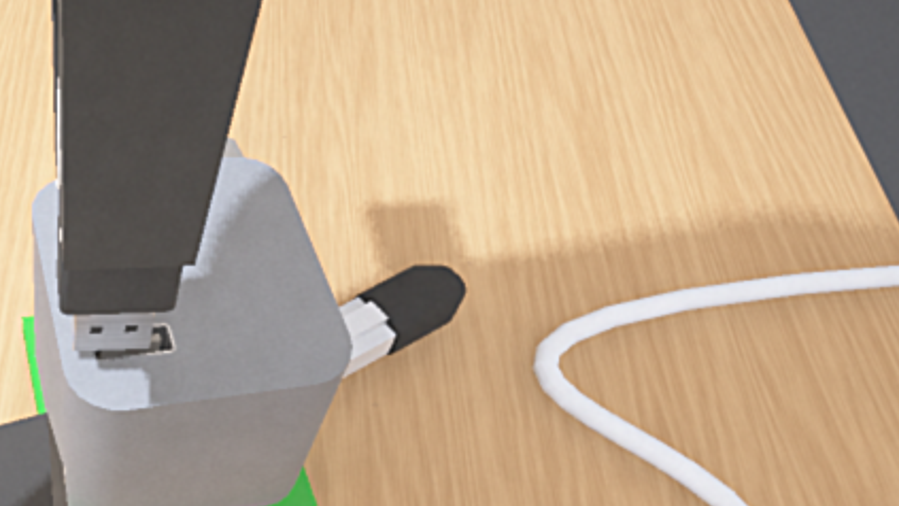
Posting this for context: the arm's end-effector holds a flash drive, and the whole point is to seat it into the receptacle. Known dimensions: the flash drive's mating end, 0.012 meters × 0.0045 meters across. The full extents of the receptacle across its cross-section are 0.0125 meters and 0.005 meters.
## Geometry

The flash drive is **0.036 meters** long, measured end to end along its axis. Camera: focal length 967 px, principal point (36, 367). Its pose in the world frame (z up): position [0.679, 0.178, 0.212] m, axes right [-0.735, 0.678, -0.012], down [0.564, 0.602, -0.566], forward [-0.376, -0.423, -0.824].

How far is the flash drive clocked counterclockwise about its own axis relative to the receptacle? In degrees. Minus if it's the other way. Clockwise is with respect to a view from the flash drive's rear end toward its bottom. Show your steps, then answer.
Across its bottom, its midline runs from (71, 340) to (148, 337)
Matched to the receptacle, that would run from (72, 343) to (147, 334)
So it's rolled about 6° clockwise
Final answer: -6
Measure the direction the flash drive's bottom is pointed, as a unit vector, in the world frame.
[-0.01, -0.02, -1.00]
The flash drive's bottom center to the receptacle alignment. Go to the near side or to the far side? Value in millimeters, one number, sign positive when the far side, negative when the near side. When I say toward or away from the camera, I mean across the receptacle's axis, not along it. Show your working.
Bottom at (110, 338), receptacle at (132, 342)
Gap along the axis ≈ 2.2 mm
Pushed straight in, it lands at (109, 346)
Its miss has a component of 6.6 px to the near side
Scale that way ≈ 5.1 px/mm
Offset = 6.6 / 5.1 = 1.3 mm
Final answer: 1.3
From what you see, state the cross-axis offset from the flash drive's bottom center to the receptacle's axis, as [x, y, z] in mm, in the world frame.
[-3.2, 1.8, 0.0]
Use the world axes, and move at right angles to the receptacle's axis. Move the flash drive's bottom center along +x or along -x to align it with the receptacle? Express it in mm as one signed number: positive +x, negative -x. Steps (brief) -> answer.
Move right ≈ 3.5 mm, along [-0.64, 0.77, 0.00]
Move to the far side ≈ 1.3 mm, along [-0.77, -0.64, 0.00]
x: 3.5 × -0.64 + 1.3 × -0.77 = -3.2 mm
Final answer: -3.2
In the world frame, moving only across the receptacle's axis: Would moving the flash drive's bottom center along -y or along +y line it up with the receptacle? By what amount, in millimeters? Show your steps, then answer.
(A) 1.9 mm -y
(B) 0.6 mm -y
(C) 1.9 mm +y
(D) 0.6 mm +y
Move right ≈ 3.5 mm, along [-0.64, 0.77, 0.00]
Move to the far side ≈ 1.3 mm, along [-0.77, -0.64, 0.00]
y: 3.5 × 0.77 + 1.3 × -0.64 = 1.9 mm
Final answer: C
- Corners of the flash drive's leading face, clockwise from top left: (71, 328), (146, 325), (149, 349), (72, 352)
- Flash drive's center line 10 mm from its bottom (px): (114, 299)
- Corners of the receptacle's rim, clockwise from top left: (90, 335), (166, 325), (173, 350), (96, 360)
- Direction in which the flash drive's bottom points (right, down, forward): [0.00, 0.55, 0.83]
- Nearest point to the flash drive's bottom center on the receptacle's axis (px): (132, 334)
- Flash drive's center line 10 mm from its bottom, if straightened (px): (113, 298)
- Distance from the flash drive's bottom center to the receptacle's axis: 3.7 mm
